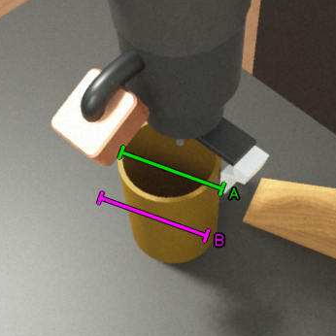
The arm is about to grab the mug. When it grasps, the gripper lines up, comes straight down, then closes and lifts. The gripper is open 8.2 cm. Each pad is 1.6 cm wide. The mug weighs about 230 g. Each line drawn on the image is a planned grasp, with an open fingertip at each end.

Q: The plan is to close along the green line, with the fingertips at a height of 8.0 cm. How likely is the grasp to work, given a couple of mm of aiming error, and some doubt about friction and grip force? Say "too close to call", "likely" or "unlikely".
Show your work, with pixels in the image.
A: Open fingertips: (121, 152) and (222, 188)
Way in: clear.
The fingers overlap it by 2.4 cm from their tips.
Width at the pads: 7.2 cm
Once gripped, the pads press on it head-on.
Weight: about 230 g
Center of mass: (175, 190), 0.3 cm horizontally from the middle of where it's gripped
The pads can hold that.
Answer: likely
